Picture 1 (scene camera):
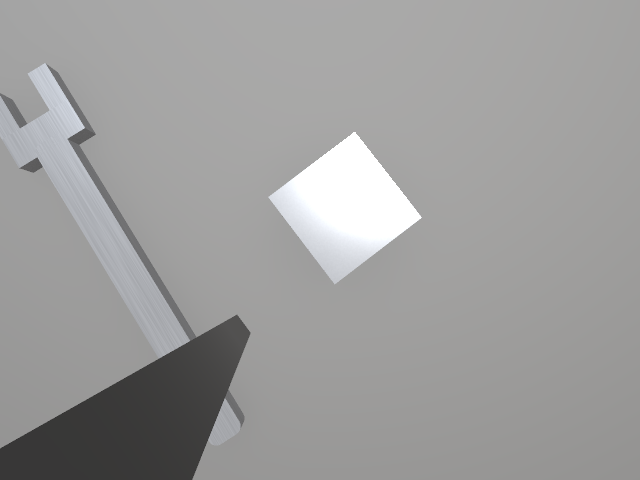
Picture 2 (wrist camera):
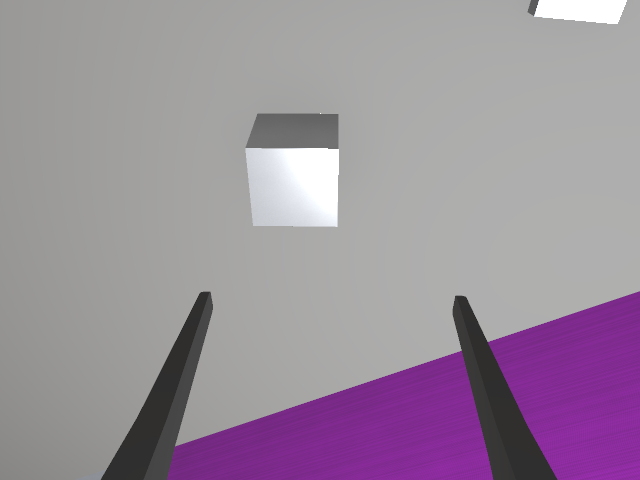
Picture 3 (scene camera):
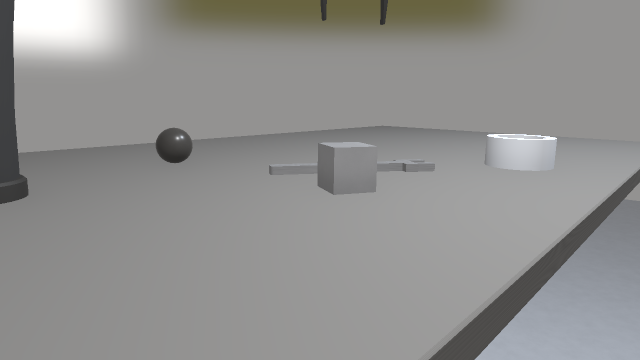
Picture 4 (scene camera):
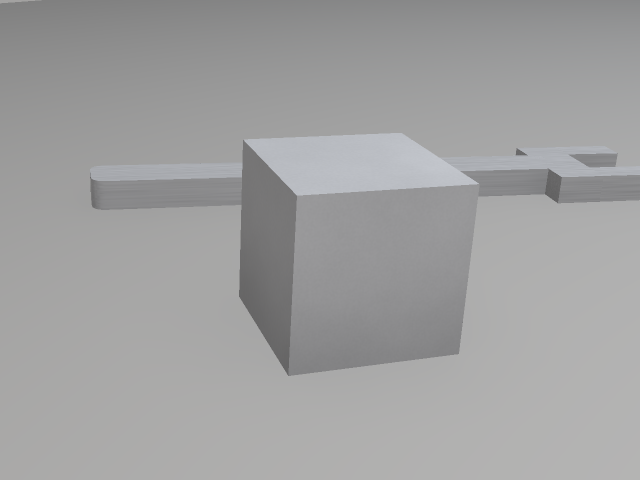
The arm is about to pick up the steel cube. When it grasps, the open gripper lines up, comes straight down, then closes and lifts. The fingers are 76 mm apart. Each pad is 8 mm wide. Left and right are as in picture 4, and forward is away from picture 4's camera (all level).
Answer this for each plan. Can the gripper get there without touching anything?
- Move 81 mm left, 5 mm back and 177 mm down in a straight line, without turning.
Yes.
